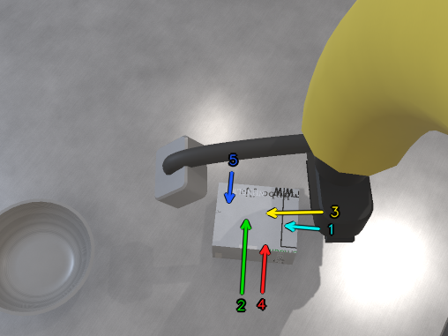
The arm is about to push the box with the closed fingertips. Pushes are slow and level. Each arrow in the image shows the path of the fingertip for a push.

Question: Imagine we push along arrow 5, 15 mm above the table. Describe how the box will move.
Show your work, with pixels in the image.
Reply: The push goes from (231, 172) to (228, 201).
In the image, it goes mostly down.
The center of mass is at (255, 223).
The push's line passes left of the center of mass.
Pushing down, left of the center of mass, turns it counterclockwise.
Answer: It slides, and turns counterclockwise by about 15° (seen from above).
